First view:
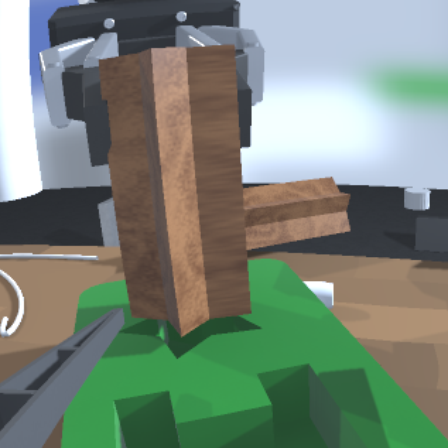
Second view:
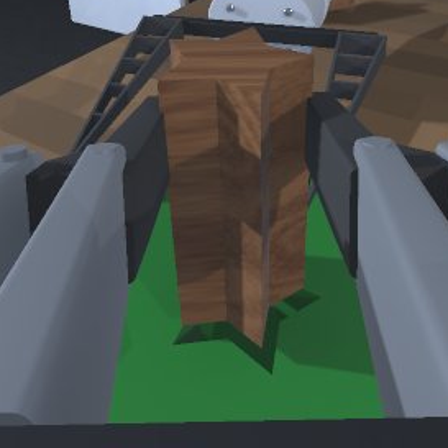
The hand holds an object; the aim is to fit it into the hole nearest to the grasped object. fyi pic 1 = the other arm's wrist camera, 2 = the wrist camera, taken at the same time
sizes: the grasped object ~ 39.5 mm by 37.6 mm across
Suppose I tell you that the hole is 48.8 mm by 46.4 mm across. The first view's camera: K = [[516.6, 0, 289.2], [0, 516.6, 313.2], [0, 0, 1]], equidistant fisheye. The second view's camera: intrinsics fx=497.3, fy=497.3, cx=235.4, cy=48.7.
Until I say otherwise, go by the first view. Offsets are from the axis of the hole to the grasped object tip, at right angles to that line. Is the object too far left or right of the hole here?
right
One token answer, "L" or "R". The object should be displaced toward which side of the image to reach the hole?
L
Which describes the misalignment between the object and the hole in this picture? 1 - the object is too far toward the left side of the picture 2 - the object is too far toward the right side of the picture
2
